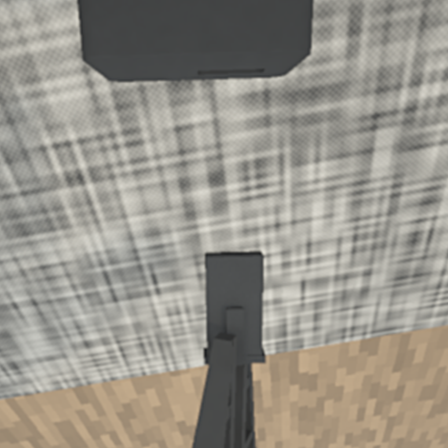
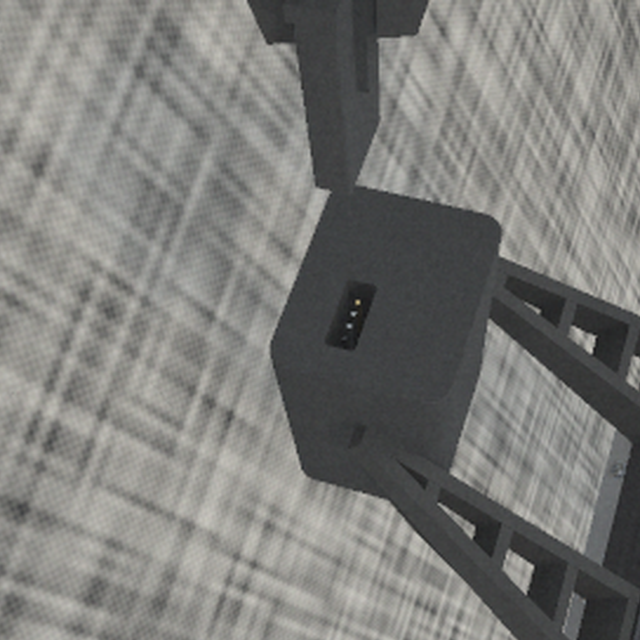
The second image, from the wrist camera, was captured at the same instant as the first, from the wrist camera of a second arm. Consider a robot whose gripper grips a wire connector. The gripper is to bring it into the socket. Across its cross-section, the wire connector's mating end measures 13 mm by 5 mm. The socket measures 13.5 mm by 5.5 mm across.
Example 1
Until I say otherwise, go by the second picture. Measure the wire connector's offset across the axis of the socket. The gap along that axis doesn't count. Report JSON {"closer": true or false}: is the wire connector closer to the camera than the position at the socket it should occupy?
{"closer": true}

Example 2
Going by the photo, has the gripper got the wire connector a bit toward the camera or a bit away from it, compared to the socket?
A bit toward the camera, 1 mm.

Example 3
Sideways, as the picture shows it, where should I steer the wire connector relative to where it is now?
Further left

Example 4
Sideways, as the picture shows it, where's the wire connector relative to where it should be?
Too far right

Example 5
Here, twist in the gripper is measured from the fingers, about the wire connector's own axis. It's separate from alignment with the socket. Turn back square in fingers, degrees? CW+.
-20°

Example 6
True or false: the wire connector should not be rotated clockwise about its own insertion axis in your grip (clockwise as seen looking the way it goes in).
True
